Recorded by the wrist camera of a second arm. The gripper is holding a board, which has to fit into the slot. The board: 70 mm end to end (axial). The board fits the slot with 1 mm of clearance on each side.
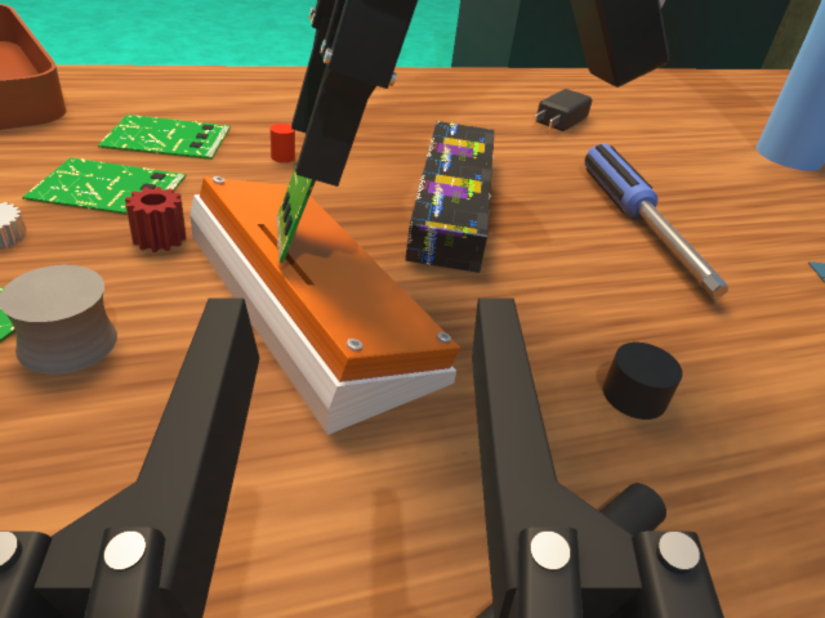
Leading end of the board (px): x=279, y=238
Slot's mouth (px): x=284, y=252
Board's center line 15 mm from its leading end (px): x=291, y=208
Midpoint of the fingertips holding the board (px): x=312, y=153
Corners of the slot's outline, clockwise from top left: x=256, y=223, x=263, y=224, x=315, y=285, x=307, y=285
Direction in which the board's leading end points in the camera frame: [-0.42, 0.83, 0.38]
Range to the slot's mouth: 28.6 cm
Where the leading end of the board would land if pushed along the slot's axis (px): x=277, y=245
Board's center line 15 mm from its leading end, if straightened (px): x=288, y=207
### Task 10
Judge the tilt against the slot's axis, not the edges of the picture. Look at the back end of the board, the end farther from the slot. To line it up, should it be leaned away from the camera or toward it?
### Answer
Toward it
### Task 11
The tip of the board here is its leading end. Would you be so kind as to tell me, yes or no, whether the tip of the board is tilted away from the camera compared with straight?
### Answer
No
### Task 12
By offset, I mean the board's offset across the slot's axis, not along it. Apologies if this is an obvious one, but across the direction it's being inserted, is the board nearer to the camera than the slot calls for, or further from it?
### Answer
further
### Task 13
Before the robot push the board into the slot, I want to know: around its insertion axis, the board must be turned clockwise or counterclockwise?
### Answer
Counterclockwise
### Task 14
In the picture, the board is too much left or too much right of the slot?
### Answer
Too much left
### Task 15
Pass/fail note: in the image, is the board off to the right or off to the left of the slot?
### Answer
Off to the left
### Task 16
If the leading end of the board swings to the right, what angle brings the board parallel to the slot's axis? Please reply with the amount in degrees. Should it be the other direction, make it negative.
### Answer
5
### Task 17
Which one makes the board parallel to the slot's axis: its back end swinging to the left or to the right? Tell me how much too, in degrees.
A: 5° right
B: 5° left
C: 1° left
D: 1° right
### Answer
B
